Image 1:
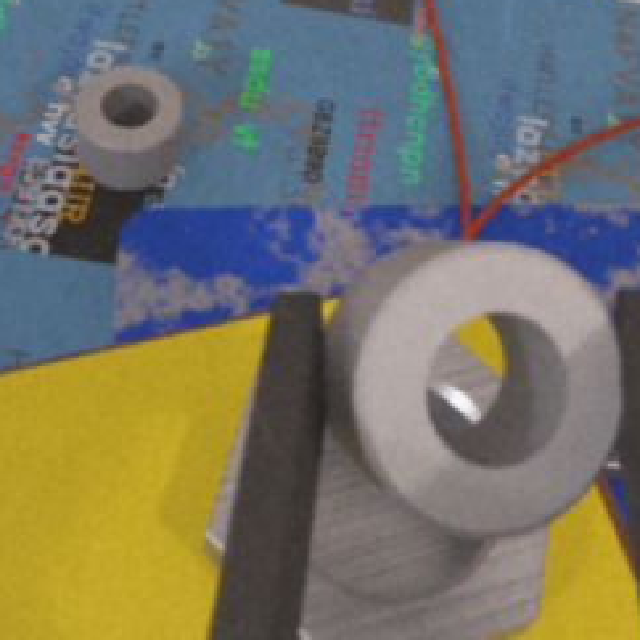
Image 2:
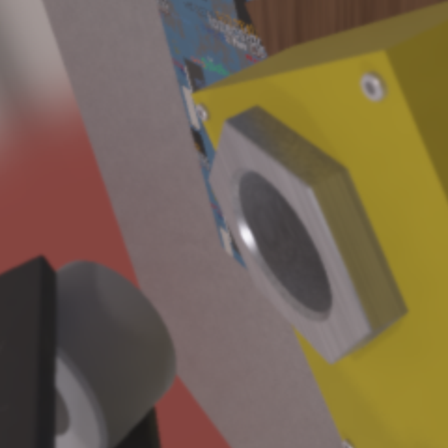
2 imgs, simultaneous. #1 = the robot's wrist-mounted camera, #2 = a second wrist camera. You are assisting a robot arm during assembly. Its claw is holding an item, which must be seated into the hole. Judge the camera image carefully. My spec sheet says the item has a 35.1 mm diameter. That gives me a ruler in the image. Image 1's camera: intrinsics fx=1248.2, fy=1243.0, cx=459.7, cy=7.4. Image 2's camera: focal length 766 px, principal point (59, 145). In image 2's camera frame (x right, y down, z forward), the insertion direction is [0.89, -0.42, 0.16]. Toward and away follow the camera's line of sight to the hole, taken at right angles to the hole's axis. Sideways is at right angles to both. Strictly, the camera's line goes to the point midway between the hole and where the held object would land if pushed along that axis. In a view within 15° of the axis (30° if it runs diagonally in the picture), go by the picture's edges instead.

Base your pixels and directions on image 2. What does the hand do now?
Tilt the item's rear end 11° toward the top of the picture and 29° further from the camera, pivoting on its leading end. Then guide it straight in.
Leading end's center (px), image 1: (441, 366)
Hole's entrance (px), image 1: (393, 478)
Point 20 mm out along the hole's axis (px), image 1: (413, 431)
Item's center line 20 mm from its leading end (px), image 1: (487, 384)
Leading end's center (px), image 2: (109, 330)
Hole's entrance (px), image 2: (277, 244)
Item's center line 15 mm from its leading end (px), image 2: (65, 370)
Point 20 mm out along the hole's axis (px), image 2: (201, 283)
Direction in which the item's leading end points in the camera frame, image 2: [0.66, -0.39, 0.65]
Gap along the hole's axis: 44 mm
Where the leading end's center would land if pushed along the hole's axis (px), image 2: (277, 244)
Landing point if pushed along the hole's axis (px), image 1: (393, 479)
